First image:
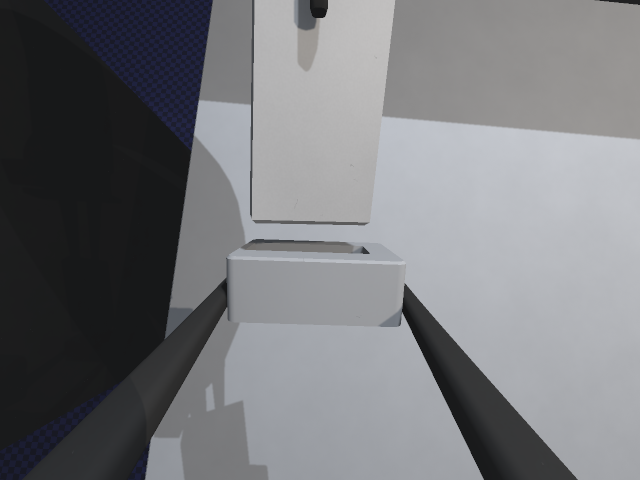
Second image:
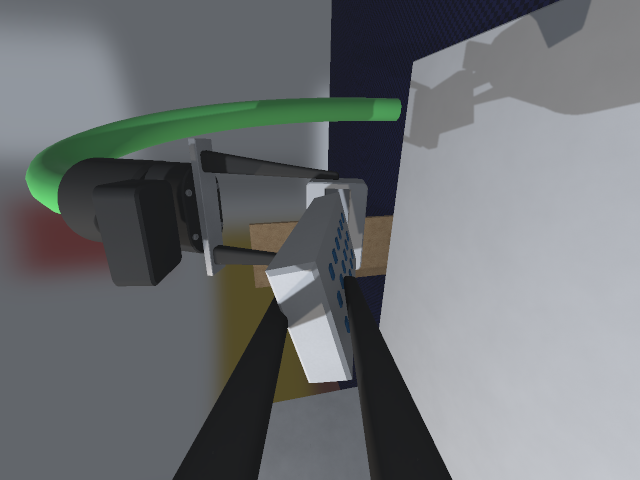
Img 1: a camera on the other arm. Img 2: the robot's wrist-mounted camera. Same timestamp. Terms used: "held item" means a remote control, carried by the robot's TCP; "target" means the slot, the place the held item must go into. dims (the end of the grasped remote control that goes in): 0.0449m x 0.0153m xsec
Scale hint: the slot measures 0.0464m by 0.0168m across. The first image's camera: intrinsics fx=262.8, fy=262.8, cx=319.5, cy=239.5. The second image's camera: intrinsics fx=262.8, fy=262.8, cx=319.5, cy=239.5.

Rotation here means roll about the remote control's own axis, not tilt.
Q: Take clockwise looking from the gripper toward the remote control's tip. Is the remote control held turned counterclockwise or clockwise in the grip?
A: Counterclockwise

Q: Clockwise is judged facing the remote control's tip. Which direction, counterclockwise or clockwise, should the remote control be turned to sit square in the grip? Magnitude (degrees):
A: Counterclockwise, 17°
